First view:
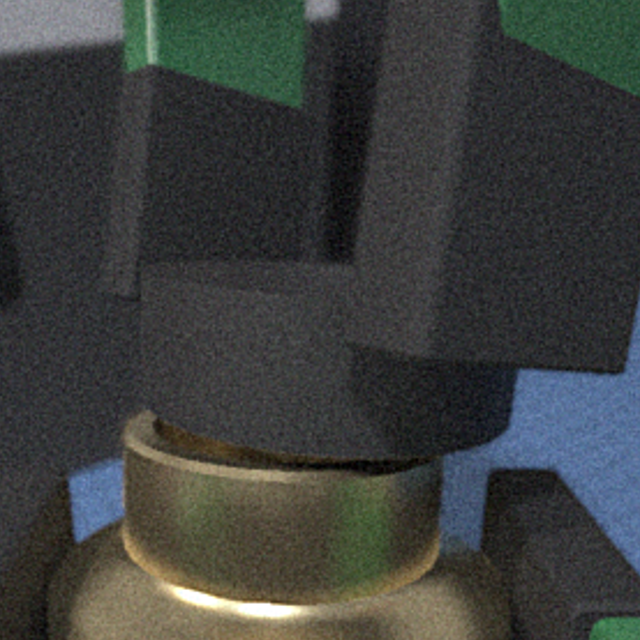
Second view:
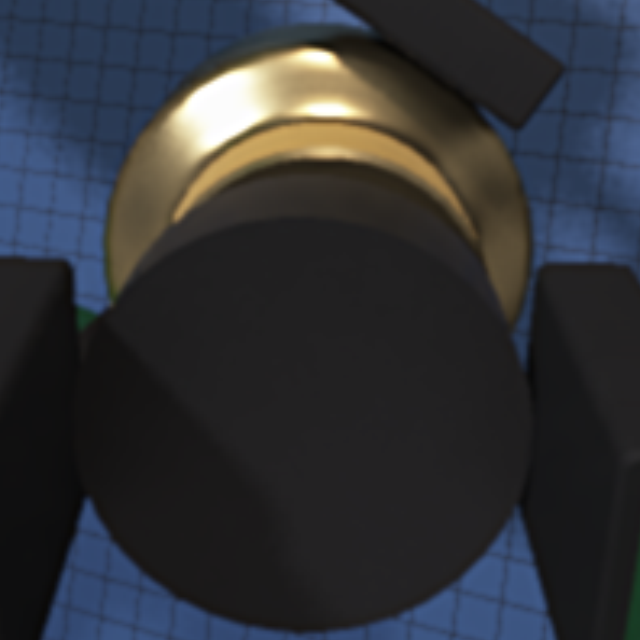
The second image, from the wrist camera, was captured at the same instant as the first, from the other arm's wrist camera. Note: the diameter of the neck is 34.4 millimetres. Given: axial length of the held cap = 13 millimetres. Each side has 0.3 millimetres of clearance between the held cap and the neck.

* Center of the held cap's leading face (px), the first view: (323,400)
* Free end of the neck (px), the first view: (284,424)
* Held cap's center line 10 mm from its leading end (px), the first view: (330,309)
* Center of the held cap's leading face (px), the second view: (310,367)
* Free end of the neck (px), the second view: (321,316)
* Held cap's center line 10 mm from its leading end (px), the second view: (304,417)
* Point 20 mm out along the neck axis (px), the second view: (323,414)
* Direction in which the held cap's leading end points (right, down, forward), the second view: [0.00, -0.25, 0.97]
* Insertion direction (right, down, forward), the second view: [-0.04, -0.25, 0.97]
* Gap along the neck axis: 0.002 m
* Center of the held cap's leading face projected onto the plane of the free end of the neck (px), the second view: (310,356)
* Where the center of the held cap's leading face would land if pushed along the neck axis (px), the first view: (322,421)
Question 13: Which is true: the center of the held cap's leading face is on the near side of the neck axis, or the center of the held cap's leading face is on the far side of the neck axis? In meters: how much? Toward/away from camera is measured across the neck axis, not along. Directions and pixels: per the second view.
0.004 m to the far side
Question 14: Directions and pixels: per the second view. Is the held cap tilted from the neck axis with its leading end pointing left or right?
Right
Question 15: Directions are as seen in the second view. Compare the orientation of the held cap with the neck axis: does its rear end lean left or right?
Left
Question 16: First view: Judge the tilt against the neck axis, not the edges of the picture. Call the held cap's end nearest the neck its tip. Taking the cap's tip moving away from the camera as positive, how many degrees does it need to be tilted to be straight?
-2.1°
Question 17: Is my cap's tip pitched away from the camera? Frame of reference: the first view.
Yes.
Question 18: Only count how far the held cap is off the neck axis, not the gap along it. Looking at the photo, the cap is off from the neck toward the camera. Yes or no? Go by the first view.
No
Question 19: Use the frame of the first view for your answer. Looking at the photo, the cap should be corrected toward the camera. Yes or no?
Yes
